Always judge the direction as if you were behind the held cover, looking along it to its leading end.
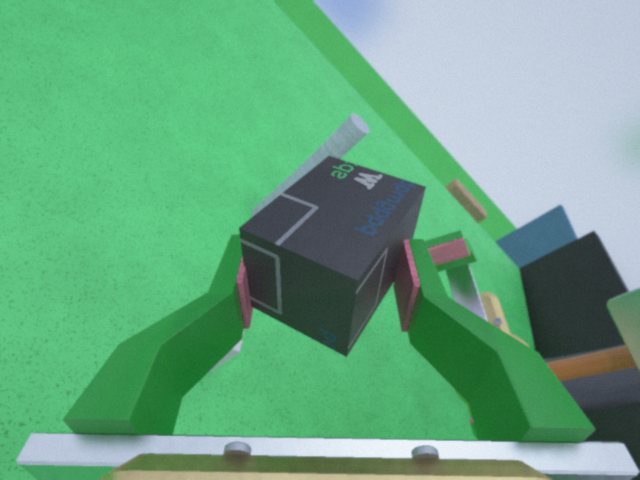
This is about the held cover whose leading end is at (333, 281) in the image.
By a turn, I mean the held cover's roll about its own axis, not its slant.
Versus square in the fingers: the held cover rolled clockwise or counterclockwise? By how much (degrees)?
Clockwise, 30°

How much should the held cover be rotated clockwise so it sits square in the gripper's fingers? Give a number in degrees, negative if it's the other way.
-30
